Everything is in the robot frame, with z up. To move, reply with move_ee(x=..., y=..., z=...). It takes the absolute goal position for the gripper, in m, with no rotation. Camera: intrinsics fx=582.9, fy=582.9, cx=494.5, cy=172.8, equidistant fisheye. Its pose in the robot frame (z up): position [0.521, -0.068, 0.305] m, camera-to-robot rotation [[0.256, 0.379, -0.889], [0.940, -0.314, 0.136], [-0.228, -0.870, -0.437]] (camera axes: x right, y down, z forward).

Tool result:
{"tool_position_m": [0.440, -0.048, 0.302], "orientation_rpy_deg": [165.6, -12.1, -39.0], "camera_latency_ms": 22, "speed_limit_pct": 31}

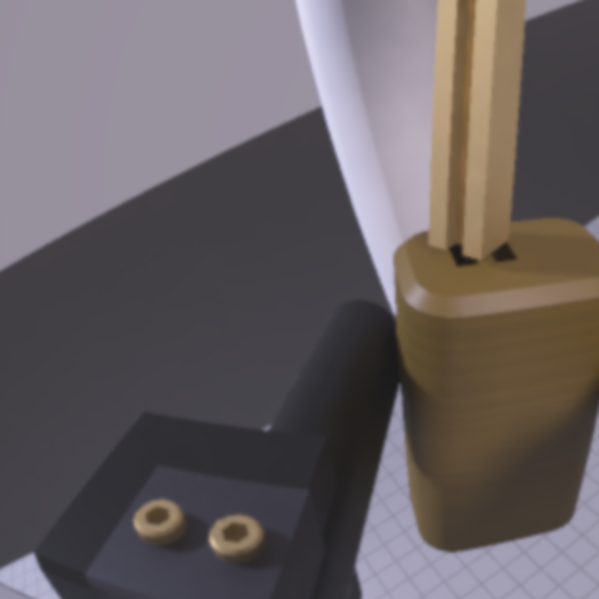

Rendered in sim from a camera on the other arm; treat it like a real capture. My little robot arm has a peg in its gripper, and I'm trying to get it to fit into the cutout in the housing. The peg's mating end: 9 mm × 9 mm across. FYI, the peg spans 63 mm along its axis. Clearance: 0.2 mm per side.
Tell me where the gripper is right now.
[0.440, -0.048, 0.302]

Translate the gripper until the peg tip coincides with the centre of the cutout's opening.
move_ee(x=0.440, y=-0.047, z=0.300)

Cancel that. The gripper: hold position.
move_ee(x=0.440, y=-0.048, z=0.302)
